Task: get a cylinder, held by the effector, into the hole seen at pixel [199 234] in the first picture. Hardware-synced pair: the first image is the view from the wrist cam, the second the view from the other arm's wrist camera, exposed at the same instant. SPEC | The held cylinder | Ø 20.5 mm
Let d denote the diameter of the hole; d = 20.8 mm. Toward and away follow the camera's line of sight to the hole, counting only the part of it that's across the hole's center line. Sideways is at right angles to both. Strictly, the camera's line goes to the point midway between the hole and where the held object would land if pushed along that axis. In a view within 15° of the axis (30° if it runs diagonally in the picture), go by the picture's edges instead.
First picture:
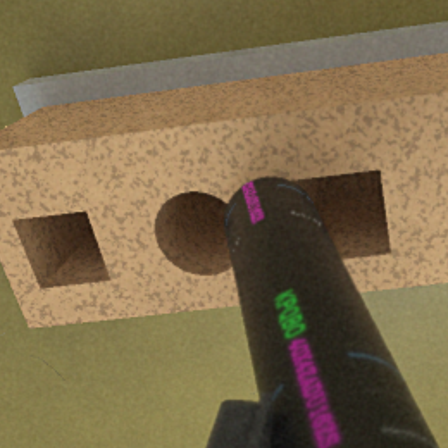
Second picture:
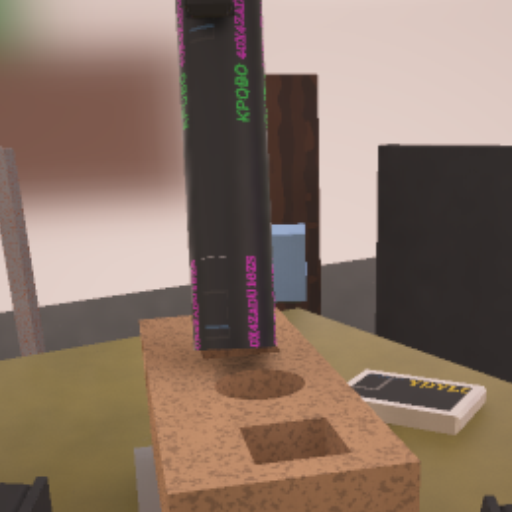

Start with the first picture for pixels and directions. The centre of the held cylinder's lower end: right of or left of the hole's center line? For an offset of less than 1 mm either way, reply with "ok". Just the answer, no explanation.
right
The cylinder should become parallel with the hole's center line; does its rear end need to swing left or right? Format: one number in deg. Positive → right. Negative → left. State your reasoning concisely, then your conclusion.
Tip at [270, 221]
50 mm back along its center line: [311, 335]
If it were straight, that would be at [225, 337]
The difference has a component of 75.5 px right
At about 6.19 px/mm, that's 75.5 / 6.19 = 12.2 mm
Its rear end leans asin(12.2 / 50) = 14° that way, so its tip points left
Final answer: -14
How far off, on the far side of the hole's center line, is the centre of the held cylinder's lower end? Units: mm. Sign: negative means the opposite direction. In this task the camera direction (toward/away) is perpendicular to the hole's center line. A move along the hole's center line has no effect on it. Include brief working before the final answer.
The first picture: tip at [270, 221], hole at [199, 234]
The second picture: tip at [235, 348], hole at [259, 383]
Let g be the gap along the axis, d the offset away from the first picture's camera, and s the offset to the right in the first picture
s ≈ 12.6 mm
In the first picture it looks -10.5 mm out along the axis: 0.45 g + 0.89 d - 0.07 s = -10.5
In the second picture it looks 9.0 mm out along the axis: 0.94 g - 0.15 d + 0.3 s = 9.0
Solving: g = 3.5 mm, d = -12.6 mm
Final answer: -12.6
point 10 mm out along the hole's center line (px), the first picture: [189, 252]
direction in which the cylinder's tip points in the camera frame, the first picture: [-0.26, -0.50, 0.83]
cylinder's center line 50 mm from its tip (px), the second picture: [225, 140]
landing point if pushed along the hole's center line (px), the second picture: [236, 362]
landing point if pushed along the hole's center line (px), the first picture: [273, 215]
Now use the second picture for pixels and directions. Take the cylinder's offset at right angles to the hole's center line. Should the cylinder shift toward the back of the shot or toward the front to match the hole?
Toward the front
